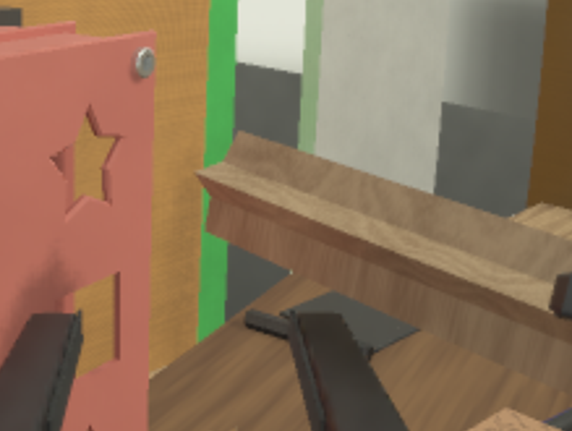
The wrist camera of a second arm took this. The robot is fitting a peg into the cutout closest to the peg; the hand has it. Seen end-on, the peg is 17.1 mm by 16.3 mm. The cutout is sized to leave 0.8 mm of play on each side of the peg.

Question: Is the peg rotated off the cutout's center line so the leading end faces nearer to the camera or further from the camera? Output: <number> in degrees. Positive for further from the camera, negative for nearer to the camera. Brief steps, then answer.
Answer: If it were straight, the peg would be seen about 60° from end-on
It's seen about 44° from end-on
Its tail end leans 60 - 44 = 16° nearer to the camera, so its leading end points further from the camera
Final answer: +16
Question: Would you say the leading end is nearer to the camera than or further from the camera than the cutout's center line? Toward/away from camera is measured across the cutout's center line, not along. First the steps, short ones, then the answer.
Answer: Leading end at [233, 184], cutout at [89, 165]
Gap along the axis ≈ 32.1 mm
Pushed straight in, it lands at [82, 151]
Its miss has a component of 9.5 px nearer to the camera
Scale that way ≈ 3.41 px/mm
Offset = 9.5 / 3.41 = 2.8 mm
Final answer: Nearer
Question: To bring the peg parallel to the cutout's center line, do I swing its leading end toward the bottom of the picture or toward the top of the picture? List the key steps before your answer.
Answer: Leading end at [233, 184]
50 mm back along its center line: [481, 281]
If it were straight, that would be at [532, 247]
The difference has a component of 42.2 px toward the bottom of the picture
At about 7.39 px/mm, that's 42.2 / 7.39 = 5.7 mm
Its tail end leans asin(5.7 / 50) = 7° that way, so its leading end points toward the top of the picture
Final answer: Down
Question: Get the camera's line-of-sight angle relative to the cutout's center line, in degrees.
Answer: 52°
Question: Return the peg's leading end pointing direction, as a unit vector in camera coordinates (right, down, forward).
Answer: [-0.61, -0.21, 0.76]
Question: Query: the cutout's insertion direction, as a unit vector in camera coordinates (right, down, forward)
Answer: [-0.83, -0.16, 0.54]
